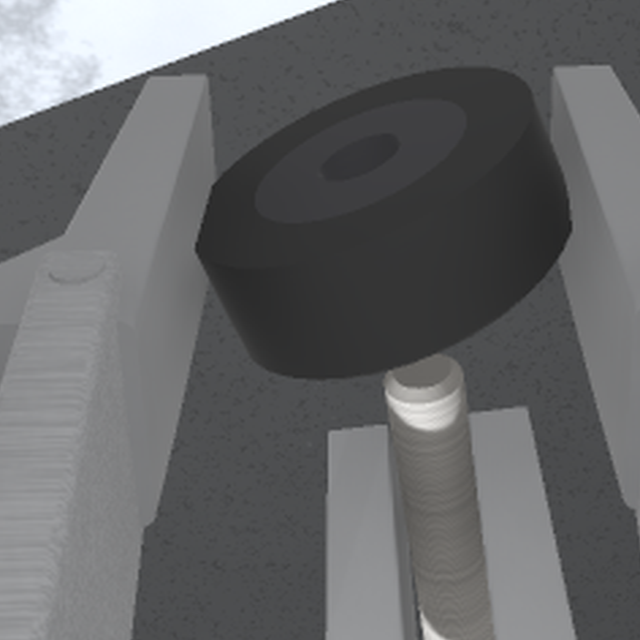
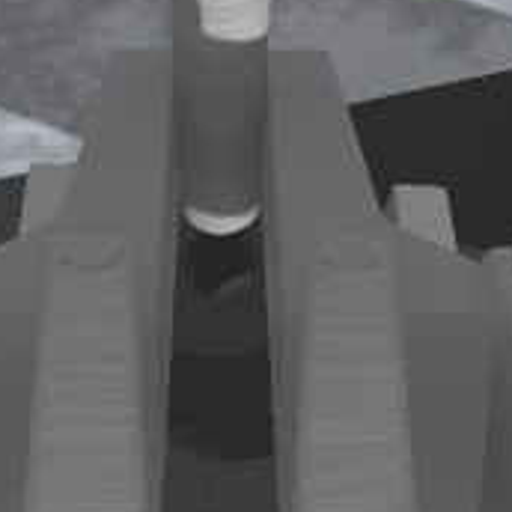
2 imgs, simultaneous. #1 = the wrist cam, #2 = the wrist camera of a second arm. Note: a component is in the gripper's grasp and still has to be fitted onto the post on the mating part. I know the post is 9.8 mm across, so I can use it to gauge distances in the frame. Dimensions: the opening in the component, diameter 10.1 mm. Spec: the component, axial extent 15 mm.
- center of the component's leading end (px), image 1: (407, 265)
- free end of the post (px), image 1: (422, 369)
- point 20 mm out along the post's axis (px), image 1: (401, 226)
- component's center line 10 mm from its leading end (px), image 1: (375, 193)
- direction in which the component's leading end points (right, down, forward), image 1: [0.36, 0.88, 0.30]
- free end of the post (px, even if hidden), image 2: (220, 202)
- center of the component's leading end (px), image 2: (220, 261)
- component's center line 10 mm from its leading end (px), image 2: (238, 292)
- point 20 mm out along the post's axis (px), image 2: (220, 280)
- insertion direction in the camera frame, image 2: [0.00, -0.62, -0.78]
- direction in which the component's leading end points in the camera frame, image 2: [-0.24, -0.57, -0.78]
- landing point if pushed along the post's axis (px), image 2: (220, 202)
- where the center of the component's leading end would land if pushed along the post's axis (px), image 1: (422, 369)
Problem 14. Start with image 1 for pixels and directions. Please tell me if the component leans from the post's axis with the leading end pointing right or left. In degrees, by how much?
14 degrees right
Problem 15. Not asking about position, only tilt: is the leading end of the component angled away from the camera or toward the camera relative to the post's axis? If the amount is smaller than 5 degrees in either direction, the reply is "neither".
neither
